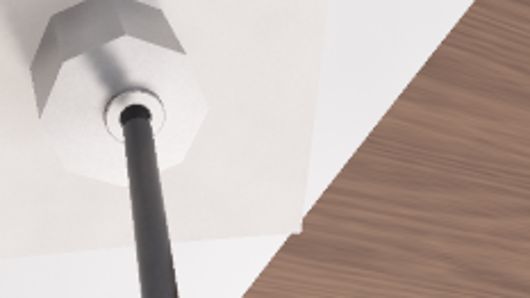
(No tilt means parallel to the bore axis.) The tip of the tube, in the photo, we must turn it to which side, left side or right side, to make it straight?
left
